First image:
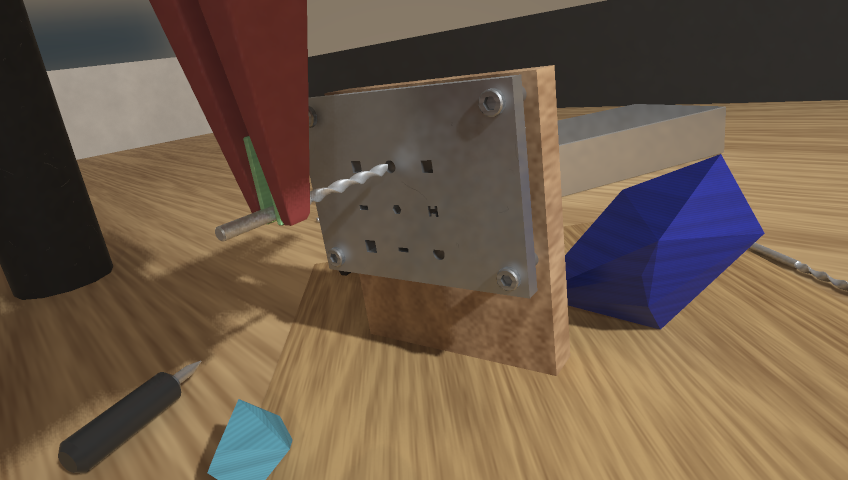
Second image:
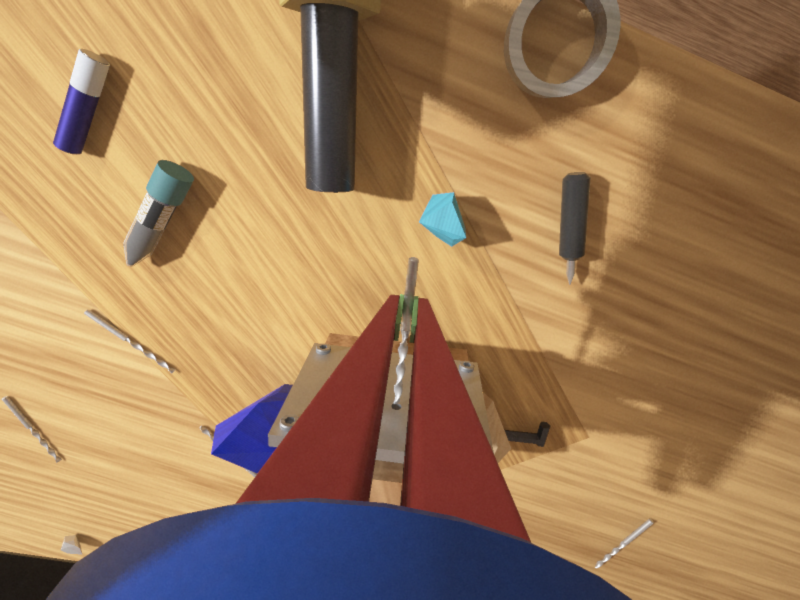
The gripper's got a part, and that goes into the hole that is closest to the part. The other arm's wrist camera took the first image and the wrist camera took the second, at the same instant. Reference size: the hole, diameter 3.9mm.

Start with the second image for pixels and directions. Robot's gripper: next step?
It's lined up and straight, so guide it straight in.
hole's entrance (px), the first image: (390, 166)
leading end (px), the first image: (385, 168)
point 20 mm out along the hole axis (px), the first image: (344, 184)
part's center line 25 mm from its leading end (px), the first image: (325, 192)
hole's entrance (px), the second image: (396, 406)
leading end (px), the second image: (396, 401)
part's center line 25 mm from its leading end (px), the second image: (403, 344)
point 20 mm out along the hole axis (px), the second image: (401, 362)
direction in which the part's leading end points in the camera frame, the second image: [-0.10, 0.90, 0.43]
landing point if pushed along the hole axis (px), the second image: (396, 406)
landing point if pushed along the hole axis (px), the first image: (390, 166)
